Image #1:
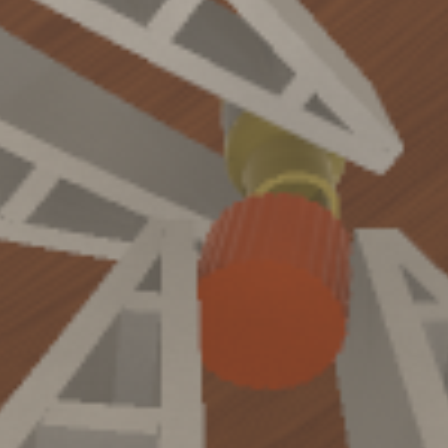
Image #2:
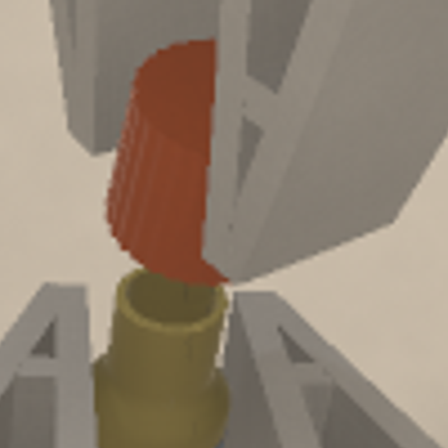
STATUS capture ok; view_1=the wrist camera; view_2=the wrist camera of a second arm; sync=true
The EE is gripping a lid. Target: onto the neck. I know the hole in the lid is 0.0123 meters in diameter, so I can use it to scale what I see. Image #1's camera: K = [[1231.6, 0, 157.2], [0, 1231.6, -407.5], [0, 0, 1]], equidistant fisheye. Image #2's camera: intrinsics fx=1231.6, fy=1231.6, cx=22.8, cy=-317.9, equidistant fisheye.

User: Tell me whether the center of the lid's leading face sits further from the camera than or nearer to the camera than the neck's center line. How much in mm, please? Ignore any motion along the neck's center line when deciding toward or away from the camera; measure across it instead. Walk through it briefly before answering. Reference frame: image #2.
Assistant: Image #2: leading end at (195, 219), neck at (172, 295)
Image #1: leading end at (278, 255), neck at (293, 211)
Let g be the gap along the axis, d the offset away from image #2's camera, and s the offset to the right in image #2
s ≈ 1.1 mm
In image #2 it looks 7.5 mm out along the axis: 0.77 g + 0.63 d = 7.5
In image #1 it looks -2.4 mm across the axis (right is positive): 0.59 d - 0.81 s = -2.4
Solving: g = 11.8 mm, d = -2.6 mm
Answer: nearer, 2.6 mm
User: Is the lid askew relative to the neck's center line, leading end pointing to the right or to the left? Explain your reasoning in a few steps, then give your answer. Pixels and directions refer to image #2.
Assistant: Leading end at (195, 219)
10 mm back along its center line: (218, 141)
If it were straight, that would be at (209, 130)
The difference has a component of 10.7 px to the right
At about 11.22 px/mm, that's 10.7 / 11.22 = 1.0 mm
Its back end leans asin(1.0 / 10) = 6° that way, so its leading end points to the left
Answer: left
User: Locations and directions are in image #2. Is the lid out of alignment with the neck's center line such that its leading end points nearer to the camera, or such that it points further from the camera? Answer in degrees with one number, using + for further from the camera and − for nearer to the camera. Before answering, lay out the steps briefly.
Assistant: If it were straight, the lid would be seen about 54° from end-on
It's seen about 47° from end-on
Its back end leans 54 - 47 = 7° nearer to the camera, so its leading end points further from the camera
Answer: +7
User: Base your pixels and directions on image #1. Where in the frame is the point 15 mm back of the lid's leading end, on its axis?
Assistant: (263, 326)
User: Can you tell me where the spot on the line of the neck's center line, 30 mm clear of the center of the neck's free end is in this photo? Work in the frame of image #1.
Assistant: (314, 355)
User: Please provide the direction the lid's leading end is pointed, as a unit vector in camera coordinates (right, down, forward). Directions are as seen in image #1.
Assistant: [0.19, 0.00, 0.98]
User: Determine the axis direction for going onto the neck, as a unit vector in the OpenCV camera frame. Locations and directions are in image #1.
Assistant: [0.03, -0.03, 1.00]
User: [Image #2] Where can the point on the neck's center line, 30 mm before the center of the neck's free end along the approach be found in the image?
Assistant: (210, 36)
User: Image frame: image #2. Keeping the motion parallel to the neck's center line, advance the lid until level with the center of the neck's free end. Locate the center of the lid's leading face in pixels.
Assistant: (180, 313)
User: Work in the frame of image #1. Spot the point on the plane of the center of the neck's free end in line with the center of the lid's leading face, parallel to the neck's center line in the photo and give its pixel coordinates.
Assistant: (272, 205)
